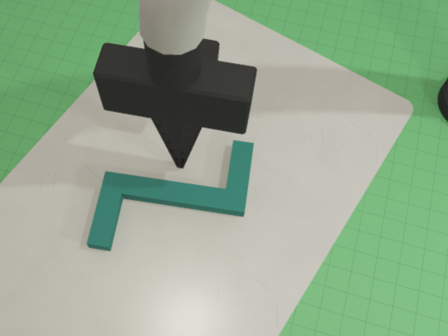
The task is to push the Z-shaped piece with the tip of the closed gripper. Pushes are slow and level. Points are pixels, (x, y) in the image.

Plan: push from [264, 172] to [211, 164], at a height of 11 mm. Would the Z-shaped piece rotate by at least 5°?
Yes.
